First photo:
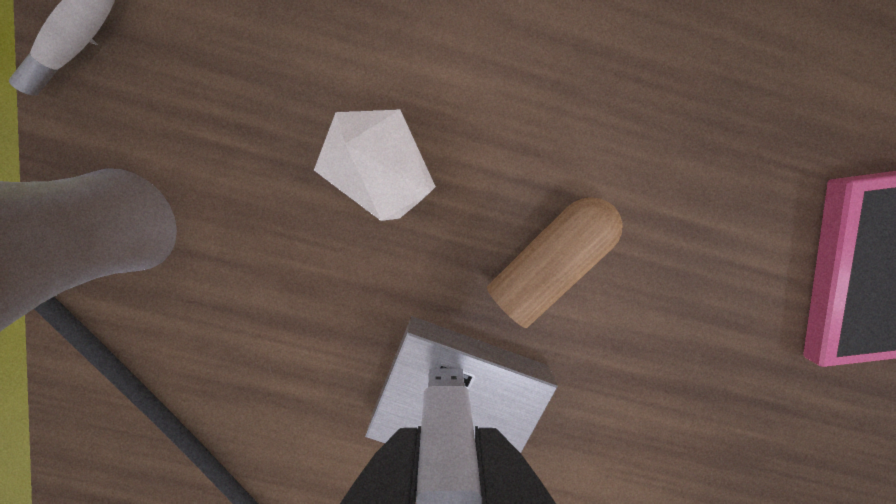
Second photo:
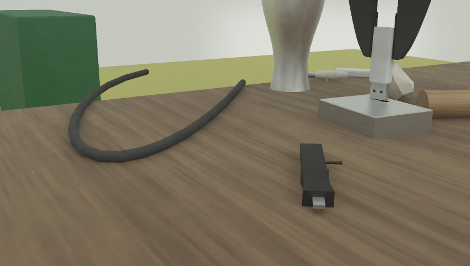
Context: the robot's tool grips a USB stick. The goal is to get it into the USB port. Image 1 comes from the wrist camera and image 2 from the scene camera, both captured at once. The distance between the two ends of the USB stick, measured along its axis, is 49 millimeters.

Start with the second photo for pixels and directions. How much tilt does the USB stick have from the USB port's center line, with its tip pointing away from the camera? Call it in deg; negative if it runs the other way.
1
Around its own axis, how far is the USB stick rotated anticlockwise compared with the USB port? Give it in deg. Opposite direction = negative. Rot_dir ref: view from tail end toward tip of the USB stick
22
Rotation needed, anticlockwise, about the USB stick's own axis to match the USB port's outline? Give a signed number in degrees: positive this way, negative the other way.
-22
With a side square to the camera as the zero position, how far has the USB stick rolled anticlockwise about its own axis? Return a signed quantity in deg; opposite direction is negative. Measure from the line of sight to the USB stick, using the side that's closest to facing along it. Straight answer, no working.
-26
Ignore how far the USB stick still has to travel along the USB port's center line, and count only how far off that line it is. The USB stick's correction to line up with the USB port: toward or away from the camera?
Toward
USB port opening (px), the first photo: (454, 376)
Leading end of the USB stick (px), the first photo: (445, 373)
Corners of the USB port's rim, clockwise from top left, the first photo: (441, 365), (472, 376), (467, 387), (436, 376)
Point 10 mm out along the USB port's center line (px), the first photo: (455, 394)
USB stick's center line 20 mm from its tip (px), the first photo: (446, 413)
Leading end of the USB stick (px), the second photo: (378, 99)
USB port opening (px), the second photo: (381, 100)
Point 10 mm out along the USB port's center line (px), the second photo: (382, 86)
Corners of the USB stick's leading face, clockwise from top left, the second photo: (369, 98), (372, 97), (388, 99), (385, 100)
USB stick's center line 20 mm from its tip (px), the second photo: (381, 70)
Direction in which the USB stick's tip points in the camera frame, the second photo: [-0.02, 0.96, 0.29]
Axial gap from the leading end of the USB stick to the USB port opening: 0.3 mm
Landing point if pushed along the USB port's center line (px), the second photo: (378, 99)
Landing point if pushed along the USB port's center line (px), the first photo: (445, 373)
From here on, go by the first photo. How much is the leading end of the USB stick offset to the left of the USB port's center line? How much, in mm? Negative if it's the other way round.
3.1
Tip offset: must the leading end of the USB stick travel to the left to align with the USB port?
No
